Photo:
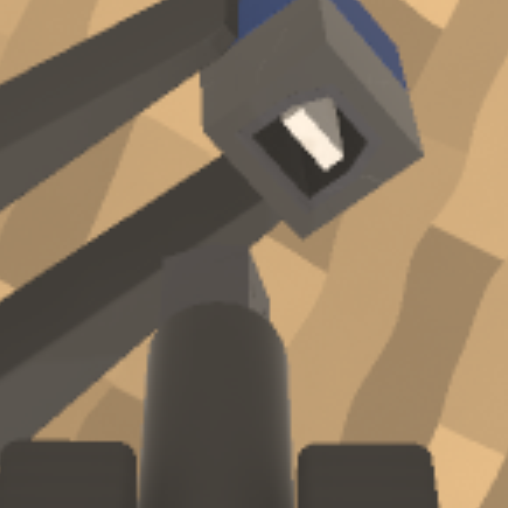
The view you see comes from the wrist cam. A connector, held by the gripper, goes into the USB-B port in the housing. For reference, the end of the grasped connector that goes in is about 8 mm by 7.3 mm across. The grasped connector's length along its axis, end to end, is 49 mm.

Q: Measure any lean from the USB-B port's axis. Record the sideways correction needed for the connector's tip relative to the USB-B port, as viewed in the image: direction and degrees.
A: Left, 2°
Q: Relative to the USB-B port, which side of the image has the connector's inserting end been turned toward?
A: Right
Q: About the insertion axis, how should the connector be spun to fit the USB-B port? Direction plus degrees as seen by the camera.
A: CCW 19°
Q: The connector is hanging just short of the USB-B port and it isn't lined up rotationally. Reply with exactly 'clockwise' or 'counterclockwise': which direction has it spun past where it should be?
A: clockwise
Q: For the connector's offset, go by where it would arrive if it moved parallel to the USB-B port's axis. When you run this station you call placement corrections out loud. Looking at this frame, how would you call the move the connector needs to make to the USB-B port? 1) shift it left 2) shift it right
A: 2
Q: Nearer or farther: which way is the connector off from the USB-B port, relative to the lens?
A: Farther
